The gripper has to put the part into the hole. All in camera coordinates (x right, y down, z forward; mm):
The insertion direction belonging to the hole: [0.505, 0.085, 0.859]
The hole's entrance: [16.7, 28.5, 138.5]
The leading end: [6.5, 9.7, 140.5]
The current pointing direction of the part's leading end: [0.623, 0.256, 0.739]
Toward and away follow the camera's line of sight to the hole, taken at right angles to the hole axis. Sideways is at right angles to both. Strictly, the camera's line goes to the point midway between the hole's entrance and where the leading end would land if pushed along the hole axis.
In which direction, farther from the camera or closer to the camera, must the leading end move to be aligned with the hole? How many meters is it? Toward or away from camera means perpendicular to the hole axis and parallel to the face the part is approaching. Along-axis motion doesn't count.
0.007 m closer
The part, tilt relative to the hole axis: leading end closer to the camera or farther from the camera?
Closer
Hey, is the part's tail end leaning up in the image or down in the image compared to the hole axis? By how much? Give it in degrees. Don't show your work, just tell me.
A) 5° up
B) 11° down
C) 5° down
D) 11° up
D
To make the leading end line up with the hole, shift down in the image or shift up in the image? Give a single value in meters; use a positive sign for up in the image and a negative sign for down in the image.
-0.020
